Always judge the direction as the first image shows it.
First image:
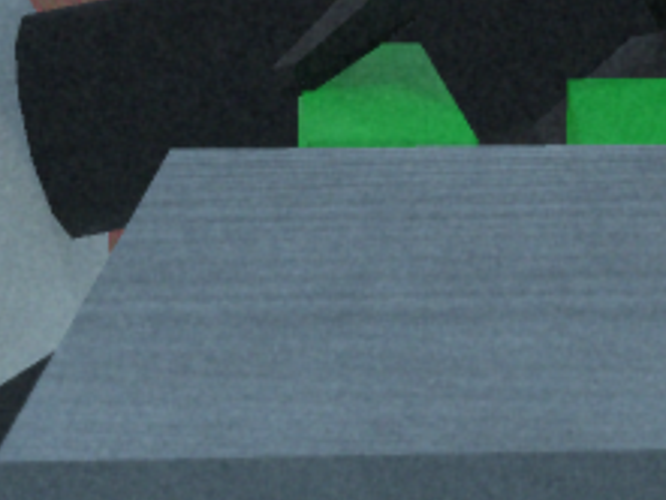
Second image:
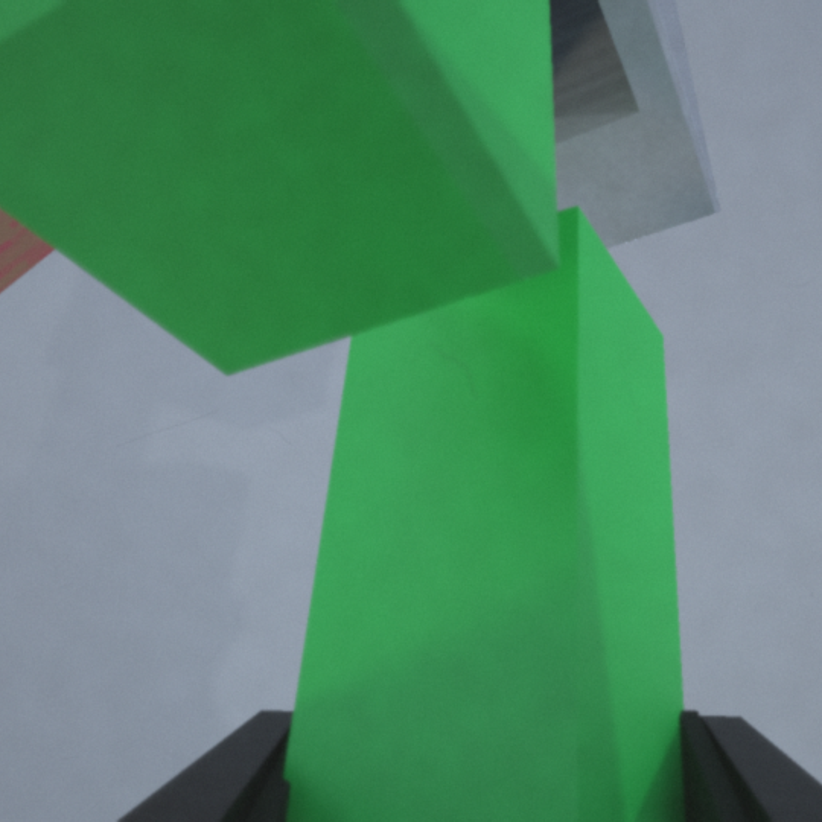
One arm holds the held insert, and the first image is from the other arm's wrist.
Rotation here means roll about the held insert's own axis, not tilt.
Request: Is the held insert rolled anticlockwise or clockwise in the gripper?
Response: Clockwise
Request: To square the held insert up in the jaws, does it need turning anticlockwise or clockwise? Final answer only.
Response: Anticlockwise
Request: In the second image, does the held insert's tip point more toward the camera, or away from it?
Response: Away
